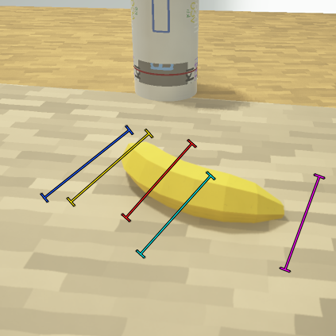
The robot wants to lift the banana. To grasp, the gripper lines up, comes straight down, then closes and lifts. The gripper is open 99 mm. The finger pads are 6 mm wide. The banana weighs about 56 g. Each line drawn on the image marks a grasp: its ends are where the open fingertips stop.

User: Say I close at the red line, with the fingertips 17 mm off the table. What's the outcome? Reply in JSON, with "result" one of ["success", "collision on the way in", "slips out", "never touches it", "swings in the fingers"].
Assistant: {"result": "slips out"}
